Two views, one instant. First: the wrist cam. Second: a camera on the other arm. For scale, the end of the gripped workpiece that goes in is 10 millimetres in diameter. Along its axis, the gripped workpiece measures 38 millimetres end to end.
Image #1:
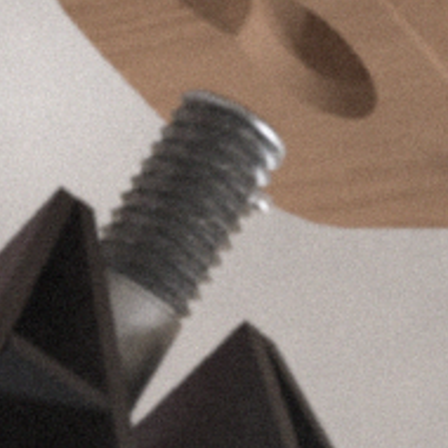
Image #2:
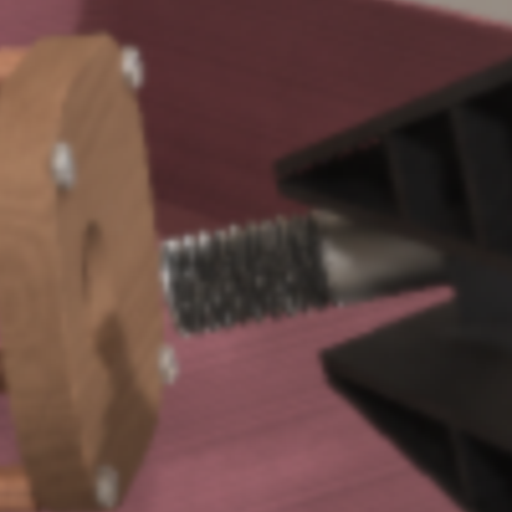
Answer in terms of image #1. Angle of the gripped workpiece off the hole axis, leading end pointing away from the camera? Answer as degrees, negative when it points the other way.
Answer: -3
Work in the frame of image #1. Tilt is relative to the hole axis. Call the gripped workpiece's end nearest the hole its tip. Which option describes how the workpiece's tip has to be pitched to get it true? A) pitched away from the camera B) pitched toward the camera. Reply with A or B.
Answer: A
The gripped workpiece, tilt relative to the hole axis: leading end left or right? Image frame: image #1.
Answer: left
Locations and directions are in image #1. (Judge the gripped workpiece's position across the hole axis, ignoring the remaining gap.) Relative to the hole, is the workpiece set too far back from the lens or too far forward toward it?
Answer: Too far back from the lens, 1.7 mm.
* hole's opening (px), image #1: [299, 53]
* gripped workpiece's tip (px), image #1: [235, 122]
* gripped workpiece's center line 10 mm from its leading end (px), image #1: [173, 224]
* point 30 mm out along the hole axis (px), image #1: [68, 330]
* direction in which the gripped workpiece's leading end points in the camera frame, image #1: [0.51, -0.84, 0.18]
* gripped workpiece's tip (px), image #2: [173, 290]
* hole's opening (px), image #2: [98, 300]
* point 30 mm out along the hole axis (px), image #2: [391, 288]
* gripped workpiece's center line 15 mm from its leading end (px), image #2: [314, 261]
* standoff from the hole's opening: 7.4 mm
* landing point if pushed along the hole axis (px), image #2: [101, 293]
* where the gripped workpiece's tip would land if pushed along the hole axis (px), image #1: [290, 57]
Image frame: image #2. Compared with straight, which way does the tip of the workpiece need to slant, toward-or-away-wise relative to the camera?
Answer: Toward the camera
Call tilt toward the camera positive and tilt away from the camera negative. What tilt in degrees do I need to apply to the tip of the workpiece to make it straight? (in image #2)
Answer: +3°
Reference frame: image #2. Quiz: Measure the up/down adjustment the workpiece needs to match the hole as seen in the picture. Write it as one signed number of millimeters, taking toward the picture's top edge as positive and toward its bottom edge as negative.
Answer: -0.6 mm
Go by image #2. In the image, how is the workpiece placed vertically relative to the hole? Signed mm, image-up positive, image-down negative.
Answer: +0.6 mm
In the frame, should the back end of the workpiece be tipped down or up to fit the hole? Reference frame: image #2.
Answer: down
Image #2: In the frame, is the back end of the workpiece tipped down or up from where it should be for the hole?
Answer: up
